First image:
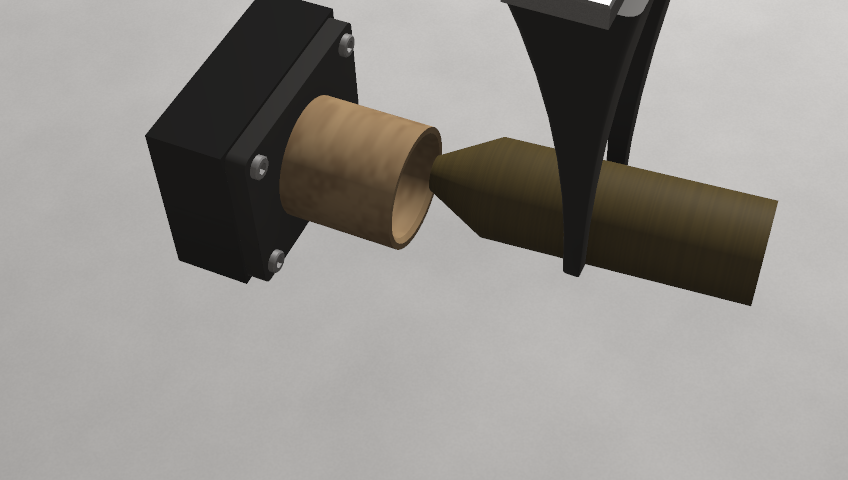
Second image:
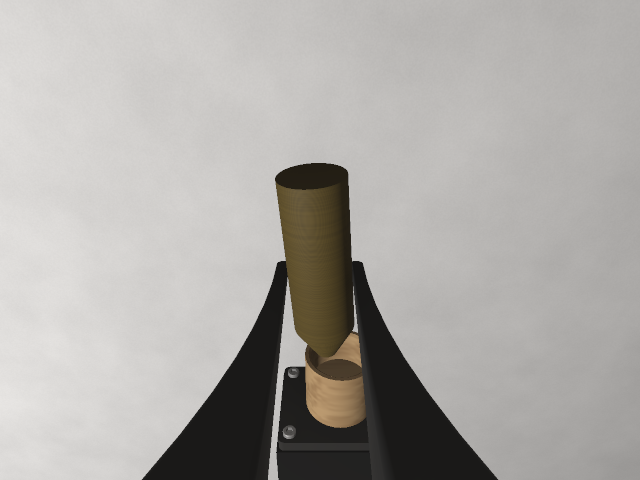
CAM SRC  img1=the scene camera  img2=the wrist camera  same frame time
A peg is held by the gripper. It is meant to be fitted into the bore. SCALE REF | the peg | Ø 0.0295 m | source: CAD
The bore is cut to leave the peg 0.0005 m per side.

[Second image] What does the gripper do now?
Swing the peg's tail end 4° to the right, pivoting on its leading end. Move the peg 7.1 mm to the right and 0.9 mm away from the viewer. Then slide it straight in.
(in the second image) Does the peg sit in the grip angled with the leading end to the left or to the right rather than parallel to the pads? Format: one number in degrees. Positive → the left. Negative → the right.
-4
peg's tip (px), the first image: x=435, y=173
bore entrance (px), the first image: x=416, y=188
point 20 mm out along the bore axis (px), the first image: x=481, y=208
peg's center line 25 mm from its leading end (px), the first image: x=518, y=193
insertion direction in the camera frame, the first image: [-0.91, -0.29, 0.29]
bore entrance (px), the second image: x=340, y=353
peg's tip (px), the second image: x=326, y=350
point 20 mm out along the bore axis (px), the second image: x=341, y=323
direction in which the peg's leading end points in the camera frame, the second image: [0.07, 0.87, 0.49]
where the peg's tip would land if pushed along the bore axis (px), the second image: x=326, y=353
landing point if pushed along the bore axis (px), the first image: x=426, y=170
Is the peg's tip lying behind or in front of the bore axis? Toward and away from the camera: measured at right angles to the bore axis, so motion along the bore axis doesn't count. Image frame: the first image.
behind
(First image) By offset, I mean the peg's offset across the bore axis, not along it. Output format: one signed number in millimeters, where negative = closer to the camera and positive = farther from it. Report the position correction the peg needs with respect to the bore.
-4.2
